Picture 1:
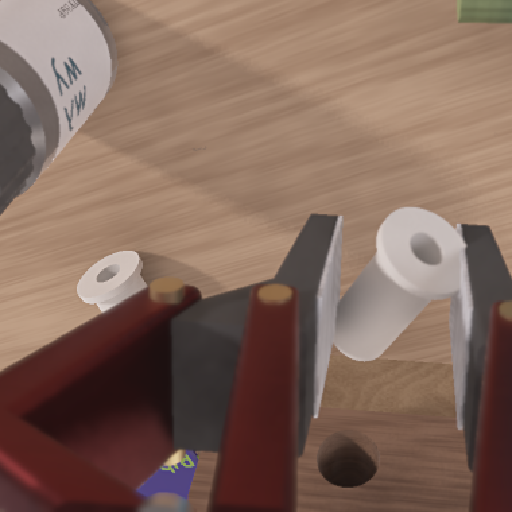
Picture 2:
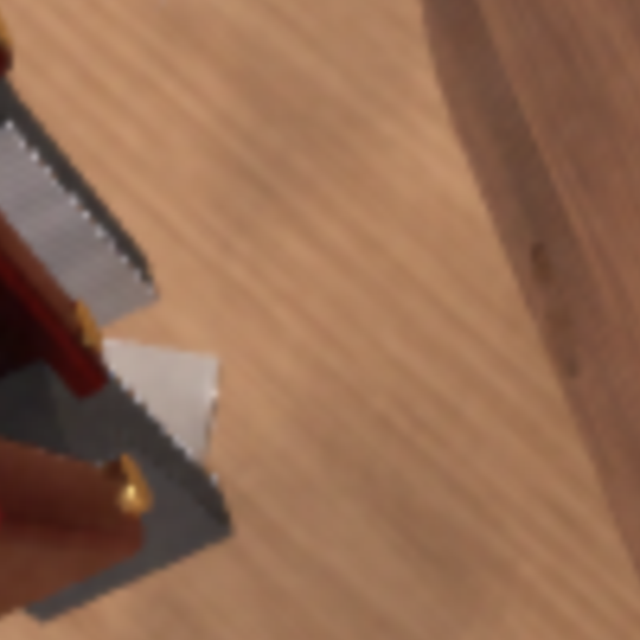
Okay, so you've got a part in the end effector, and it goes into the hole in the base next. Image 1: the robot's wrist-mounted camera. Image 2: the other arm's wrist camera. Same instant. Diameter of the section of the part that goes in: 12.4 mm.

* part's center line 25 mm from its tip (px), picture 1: x=418, y=258
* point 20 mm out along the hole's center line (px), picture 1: x=349, y=392

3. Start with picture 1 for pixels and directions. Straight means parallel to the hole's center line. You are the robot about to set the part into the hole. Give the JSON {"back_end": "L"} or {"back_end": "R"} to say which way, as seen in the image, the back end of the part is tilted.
{"back_end": "R"}
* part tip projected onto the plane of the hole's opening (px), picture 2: x=552, y=324

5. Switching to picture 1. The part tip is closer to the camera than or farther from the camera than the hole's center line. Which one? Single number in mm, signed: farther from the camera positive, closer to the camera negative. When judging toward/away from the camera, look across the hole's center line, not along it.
3.6

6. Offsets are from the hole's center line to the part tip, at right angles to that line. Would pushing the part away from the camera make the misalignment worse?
Yes
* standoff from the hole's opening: 33.3 mm
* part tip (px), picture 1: x=358, y=330
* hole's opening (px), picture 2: x=555, y=310

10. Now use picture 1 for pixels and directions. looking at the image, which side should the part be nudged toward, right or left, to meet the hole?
left

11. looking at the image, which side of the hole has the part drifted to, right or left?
right
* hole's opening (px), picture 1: x=348, y=457

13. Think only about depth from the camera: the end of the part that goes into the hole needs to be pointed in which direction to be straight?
Toward the camera
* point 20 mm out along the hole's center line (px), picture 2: x=348, y=371
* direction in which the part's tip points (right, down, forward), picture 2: [0.98, 0.16, 0.09]
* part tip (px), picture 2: x=210, y=424
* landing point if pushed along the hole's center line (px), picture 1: x=354, y=442
